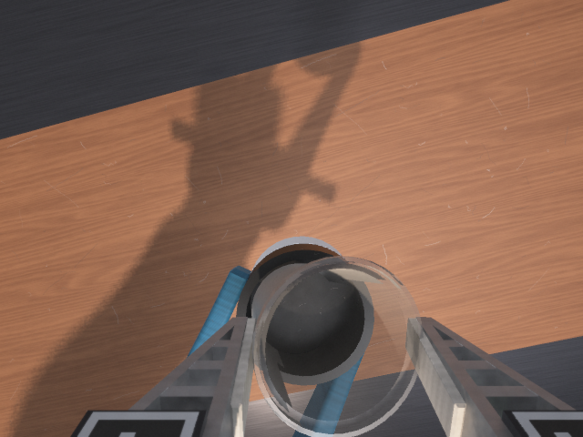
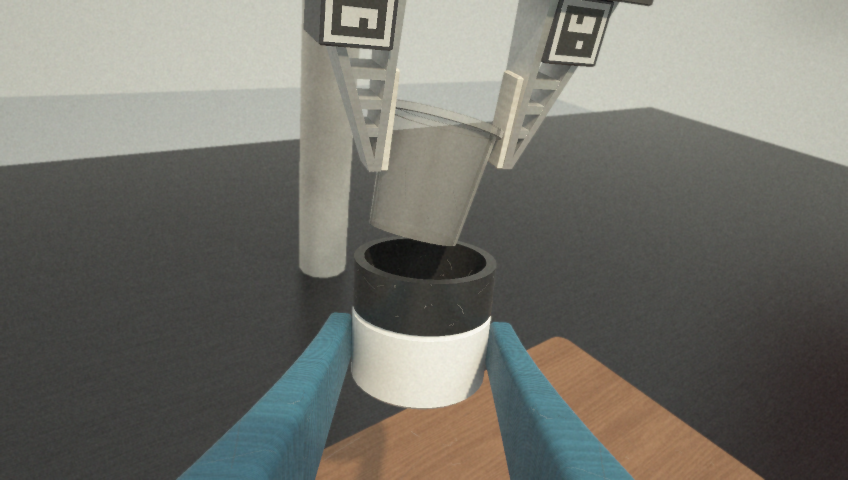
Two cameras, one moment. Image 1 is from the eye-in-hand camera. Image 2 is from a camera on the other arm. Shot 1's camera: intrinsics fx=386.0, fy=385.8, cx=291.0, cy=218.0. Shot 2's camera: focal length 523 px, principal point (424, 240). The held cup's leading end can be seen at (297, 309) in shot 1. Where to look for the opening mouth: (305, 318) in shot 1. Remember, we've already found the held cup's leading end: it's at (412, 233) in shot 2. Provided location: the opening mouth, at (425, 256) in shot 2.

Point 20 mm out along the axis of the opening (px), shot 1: (308, 344)
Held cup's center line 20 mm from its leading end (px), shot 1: (320, 328)
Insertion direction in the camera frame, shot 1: [-0.01, -0.06, 1.00]
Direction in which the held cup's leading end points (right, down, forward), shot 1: [-0.25, 0.02, 0.97]
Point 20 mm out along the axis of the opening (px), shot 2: (430, 188)
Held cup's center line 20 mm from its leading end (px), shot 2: (430, 165)
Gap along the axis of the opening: 5.9 mm
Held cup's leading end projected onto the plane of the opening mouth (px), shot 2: (411, 252)
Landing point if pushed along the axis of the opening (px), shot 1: (296, 303)

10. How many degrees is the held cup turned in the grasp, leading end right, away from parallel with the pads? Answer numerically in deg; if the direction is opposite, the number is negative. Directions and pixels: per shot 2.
-14

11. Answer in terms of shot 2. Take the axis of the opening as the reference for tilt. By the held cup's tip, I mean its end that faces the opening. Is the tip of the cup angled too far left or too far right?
Too far left

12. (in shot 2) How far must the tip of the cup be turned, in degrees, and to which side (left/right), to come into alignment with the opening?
11 degrees, right

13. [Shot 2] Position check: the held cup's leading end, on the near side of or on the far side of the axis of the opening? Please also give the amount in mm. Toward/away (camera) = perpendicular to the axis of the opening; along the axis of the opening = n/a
2.9 mm to the far side

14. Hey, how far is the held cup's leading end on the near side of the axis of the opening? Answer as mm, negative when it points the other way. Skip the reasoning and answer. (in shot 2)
-2.9

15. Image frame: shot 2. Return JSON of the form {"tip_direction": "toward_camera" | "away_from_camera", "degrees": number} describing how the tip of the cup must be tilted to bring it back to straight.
{"tip_direction": "away_from_camera", "degrees": 10}

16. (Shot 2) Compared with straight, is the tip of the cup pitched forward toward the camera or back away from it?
The tip is pitched forward toward the camera.
